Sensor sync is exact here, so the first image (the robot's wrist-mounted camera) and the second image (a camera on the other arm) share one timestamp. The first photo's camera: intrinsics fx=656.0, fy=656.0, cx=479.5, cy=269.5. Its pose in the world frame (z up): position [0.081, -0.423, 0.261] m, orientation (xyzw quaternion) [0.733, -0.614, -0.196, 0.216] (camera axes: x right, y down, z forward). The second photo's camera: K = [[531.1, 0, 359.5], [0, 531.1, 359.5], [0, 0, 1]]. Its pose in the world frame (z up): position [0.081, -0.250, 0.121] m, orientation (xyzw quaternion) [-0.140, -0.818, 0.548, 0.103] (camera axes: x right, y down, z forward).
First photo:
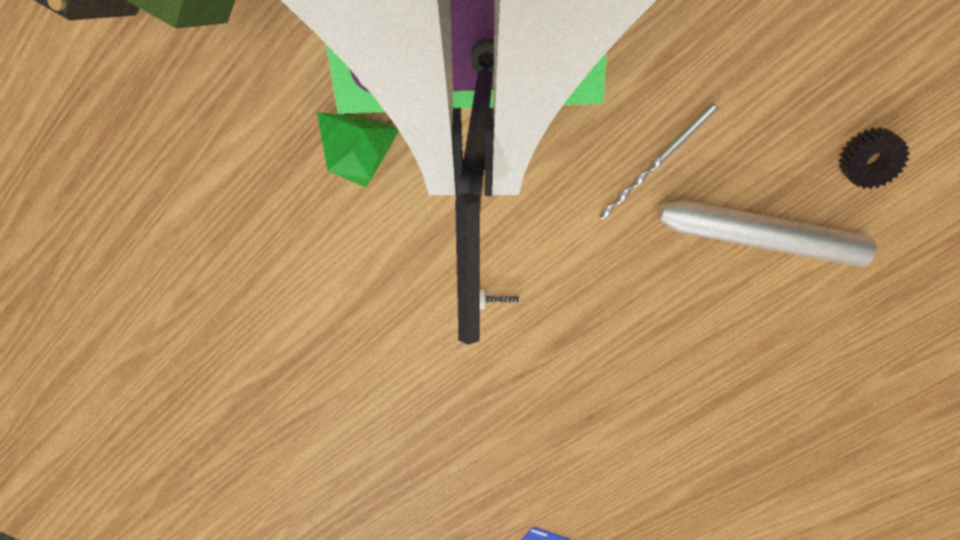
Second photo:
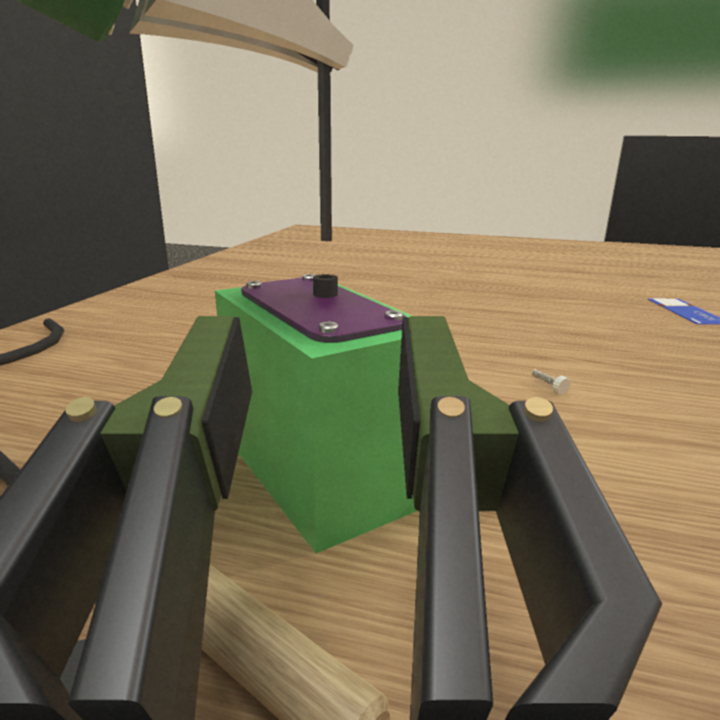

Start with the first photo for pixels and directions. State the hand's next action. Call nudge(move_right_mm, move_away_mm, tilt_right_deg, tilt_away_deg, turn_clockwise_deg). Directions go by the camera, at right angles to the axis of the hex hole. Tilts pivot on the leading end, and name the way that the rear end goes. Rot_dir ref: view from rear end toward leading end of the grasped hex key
nudge(0.3, -0.4, 1, 1, -3)
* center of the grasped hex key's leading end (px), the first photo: x=485, y=76
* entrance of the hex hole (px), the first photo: x=486, y=60
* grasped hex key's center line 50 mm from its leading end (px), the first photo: x=475, y=150
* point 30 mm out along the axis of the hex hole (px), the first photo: x=485, y=96
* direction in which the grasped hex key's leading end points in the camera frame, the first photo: [0.04, -0.54, 0.84]
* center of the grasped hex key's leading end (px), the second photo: x=326, y=240
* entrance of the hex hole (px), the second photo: x=325, y=276
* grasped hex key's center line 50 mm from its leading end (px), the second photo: x=324, y=79
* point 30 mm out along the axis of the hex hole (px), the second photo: x=324, y=189
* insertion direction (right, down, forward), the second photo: [-0.02, 0.93, 0.38]
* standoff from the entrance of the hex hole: 13.0 mm
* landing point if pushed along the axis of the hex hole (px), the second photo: x=326, y=277
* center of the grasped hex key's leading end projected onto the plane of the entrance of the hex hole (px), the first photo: x=485, y=61

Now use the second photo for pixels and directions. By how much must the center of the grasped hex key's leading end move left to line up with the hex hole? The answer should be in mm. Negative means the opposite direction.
0.5
